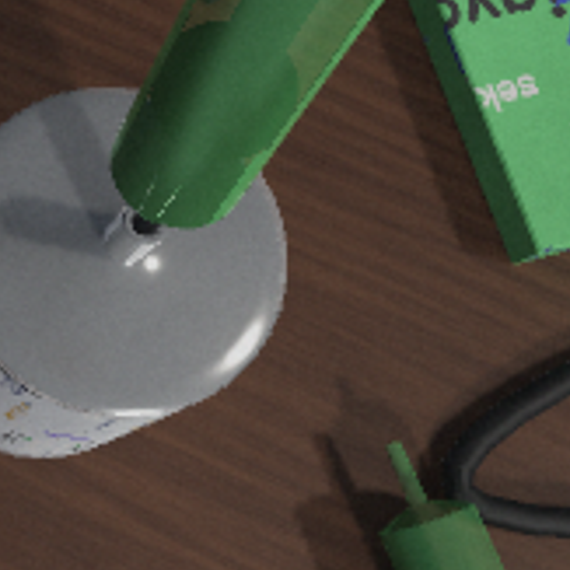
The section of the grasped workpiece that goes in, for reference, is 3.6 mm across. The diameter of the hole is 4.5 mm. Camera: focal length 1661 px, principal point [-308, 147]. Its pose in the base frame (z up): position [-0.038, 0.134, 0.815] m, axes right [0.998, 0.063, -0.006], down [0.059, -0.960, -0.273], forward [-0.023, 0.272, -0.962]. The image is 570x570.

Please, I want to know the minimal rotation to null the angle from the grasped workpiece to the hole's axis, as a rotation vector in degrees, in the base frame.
[10, 0, 0]

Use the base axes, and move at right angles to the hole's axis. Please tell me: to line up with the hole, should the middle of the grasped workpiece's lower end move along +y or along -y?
+y

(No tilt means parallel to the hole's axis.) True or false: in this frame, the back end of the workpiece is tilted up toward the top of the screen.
True

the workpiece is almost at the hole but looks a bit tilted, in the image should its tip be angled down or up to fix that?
its tip should be angled up.

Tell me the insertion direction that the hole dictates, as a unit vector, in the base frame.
[0.00, 0.00, -1.00]

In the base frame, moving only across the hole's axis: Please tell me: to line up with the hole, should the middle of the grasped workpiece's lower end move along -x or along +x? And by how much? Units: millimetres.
4 mm +x

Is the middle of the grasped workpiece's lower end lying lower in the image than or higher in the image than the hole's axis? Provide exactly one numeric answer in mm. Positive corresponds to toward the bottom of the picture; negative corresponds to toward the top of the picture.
2

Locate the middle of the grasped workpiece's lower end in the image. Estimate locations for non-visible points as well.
[149, 212]

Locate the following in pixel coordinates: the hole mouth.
[146, 221]

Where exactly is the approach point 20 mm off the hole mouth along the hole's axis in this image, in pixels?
[184, 187]

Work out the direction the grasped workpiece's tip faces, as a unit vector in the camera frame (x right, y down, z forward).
[0.00, 0.44, 0.90]

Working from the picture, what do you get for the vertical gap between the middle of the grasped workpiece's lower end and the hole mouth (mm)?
15

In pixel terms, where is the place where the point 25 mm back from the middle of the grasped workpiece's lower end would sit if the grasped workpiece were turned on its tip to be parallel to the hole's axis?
[201, 164]

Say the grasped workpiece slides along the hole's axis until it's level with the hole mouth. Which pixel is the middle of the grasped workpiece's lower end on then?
[122, 236]
